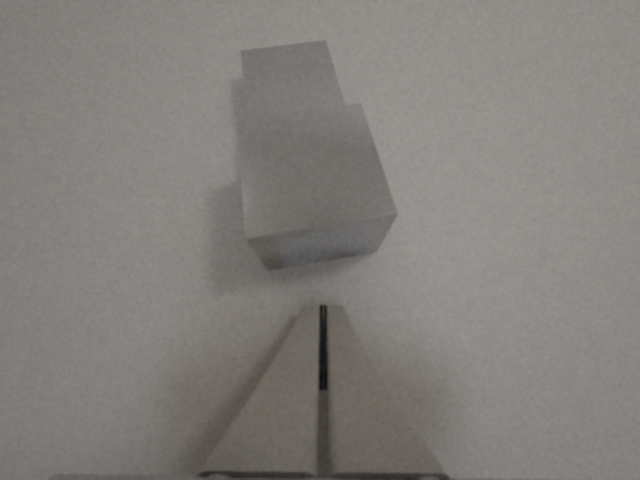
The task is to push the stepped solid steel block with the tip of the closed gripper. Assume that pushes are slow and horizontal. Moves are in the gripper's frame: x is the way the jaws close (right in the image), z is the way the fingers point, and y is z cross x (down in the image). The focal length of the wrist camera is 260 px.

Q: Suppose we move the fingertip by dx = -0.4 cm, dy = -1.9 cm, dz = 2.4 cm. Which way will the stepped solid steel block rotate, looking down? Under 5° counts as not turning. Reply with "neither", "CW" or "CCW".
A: neither

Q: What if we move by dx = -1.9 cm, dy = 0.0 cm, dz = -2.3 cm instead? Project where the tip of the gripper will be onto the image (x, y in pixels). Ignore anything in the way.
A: (265, 363)

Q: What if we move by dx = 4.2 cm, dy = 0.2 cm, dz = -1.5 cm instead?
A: (439, 347)

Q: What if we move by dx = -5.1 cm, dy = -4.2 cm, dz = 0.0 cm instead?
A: (169, 217)

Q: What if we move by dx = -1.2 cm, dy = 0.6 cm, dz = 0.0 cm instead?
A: (294, 324)
